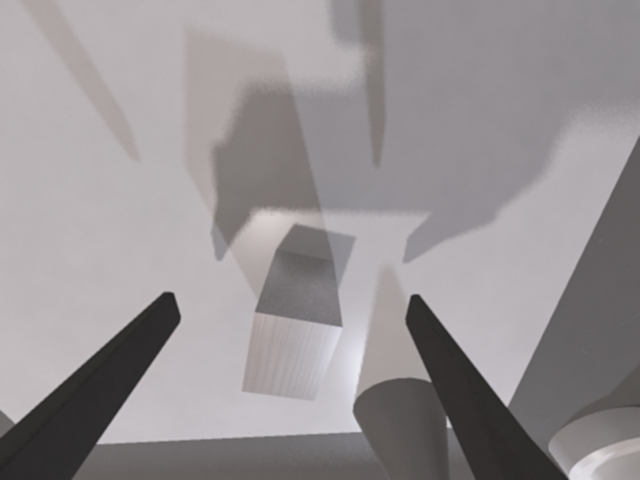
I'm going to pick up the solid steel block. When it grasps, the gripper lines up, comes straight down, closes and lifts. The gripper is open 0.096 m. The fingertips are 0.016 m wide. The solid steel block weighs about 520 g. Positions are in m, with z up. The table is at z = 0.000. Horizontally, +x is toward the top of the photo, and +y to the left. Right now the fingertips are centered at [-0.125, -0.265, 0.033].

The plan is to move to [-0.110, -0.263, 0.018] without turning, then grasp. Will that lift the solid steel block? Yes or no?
No

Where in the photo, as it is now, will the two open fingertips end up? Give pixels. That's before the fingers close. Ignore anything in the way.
[182, 254] and [396, 258]

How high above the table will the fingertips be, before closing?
0.018 m

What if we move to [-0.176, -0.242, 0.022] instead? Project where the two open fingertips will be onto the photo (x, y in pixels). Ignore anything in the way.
[169, 363] and [343, 364]

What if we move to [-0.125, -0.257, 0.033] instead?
[157, 305] and [387, 307]

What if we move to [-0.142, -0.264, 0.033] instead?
[185, 335] and [399, 336]

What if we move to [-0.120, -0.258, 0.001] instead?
[194, 257] and [375, 259]

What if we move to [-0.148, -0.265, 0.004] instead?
[216, 301] and [383, 303]
